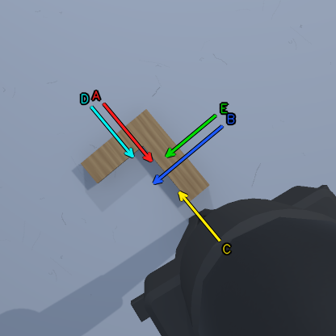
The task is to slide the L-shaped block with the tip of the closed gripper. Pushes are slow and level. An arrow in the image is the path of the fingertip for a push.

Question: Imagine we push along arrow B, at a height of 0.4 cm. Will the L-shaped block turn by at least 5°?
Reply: Yes
